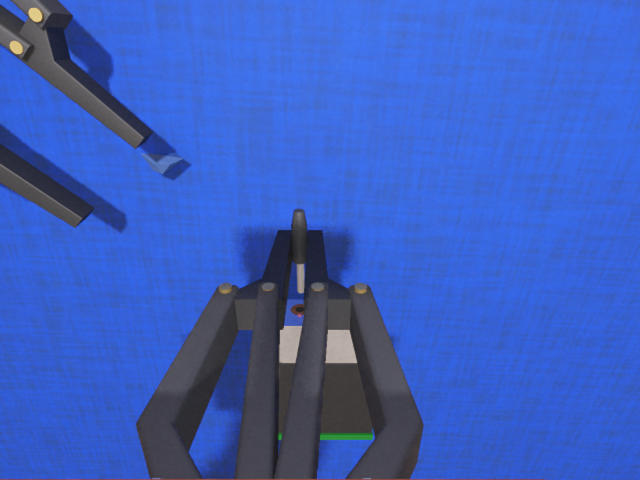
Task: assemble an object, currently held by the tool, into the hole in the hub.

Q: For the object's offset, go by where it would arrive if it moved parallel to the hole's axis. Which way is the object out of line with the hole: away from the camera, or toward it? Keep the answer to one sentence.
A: It is out of line toward the camera.
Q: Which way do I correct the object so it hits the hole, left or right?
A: left
